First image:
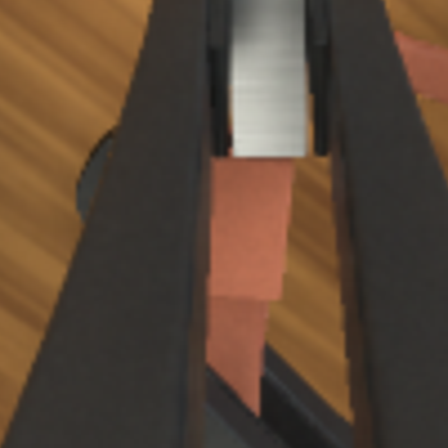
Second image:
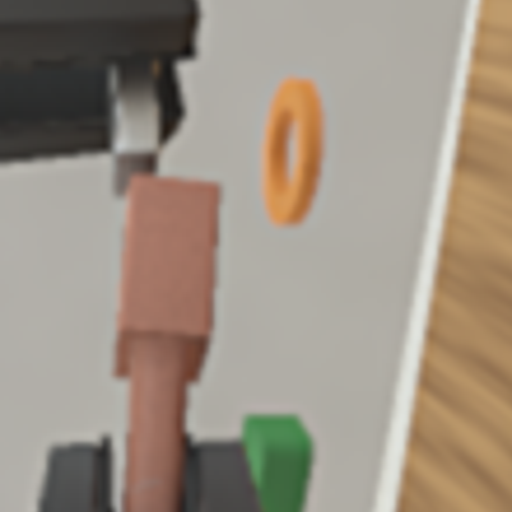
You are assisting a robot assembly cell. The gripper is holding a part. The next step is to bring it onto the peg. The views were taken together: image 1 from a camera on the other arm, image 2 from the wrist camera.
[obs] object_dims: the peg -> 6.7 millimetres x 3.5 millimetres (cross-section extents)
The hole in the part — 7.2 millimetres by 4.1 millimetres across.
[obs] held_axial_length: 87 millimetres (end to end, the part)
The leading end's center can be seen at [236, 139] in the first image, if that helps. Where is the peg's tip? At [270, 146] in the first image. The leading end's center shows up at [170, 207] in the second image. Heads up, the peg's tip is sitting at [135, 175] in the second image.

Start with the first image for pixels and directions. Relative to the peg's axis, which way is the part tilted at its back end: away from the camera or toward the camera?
toward

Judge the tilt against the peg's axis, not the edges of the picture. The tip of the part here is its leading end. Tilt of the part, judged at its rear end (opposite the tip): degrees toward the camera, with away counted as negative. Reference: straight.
5°

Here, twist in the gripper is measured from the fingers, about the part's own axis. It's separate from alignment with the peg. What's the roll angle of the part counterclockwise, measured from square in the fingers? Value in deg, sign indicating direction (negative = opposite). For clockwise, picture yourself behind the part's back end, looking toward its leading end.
-5

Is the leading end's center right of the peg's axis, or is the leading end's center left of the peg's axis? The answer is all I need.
left

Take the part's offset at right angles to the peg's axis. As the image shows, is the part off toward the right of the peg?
No

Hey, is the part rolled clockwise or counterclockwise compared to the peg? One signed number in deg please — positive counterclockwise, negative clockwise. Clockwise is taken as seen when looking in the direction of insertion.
0

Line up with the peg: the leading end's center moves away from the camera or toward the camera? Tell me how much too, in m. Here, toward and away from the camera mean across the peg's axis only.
0.0033 m toward

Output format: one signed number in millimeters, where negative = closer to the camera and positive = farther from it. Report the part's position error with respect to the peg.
3.3
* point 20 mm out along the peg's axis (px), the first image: [274, 332]
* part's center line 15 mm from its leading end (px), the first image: [224, 285]
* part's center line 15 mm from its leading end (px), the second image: [159, 368]
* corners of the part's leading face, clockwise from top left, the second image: [131, 171], [221, 180], [206, 240], [123, 232]
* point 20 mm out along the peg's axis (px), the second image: [145, 386]
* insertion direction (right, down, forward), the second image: [-0.04, -0.93, 0.37]
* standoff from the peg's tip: 0.0010 m
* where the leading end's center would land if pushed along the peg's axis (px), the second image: [170, 198]
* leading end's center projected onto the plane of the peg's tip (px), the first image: [236, 130]

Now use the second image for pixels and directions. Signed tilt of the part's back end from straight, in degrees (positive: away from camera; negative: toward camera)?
+5°

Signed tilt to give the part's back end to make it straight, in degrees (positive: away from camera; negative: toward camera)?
-5°

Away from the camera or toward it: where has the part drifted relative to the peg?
Away from it
